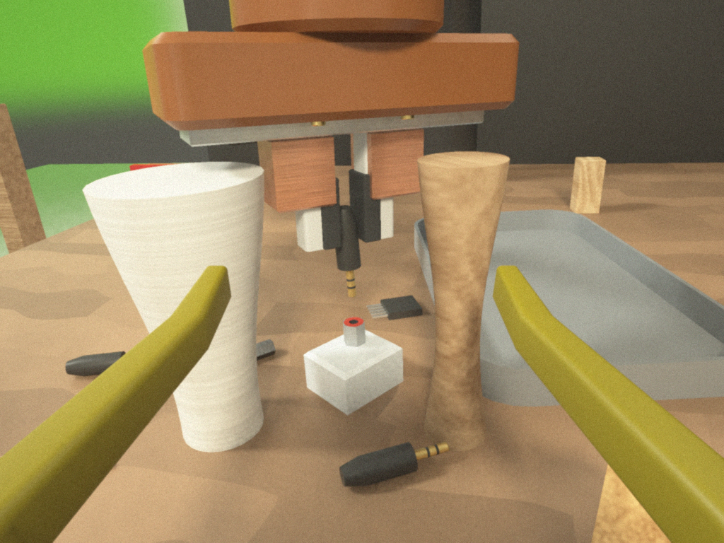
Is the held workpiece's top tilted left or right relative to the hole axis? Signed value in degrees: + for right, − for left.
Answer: -2

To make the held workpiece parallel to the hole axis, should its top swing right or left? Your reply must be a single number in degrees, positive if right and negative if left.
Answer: 2

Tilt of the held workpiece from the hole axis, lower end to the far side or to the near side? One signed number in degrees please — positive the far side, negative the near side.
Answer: 1

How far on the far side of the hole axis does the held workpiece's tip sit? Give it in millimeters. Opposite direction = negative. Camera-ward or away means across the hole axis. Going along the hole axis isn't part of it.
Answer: 0.1

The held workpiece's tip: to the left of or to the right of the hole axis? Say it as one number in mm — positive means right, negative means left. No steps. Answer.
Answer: 0.1

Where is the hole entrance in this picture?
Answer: (353, 321)

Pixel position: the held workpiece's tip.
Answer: (352, 296)

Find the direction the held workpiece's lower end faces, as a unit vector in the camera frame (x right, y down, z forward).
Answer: [0.09, 0.92, 0.39]

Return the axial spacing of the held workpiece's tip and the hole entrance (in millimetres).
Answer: 12.4 mm

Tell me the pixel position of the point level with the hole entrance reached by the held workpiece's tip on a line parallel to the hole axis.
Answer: (353, 321)

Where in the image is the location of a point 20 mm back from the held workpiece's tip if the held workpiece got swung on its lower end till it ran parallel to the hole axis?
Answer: (349, 252)

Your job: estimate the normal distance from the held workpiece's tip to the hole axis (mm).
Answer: 0.2 mm
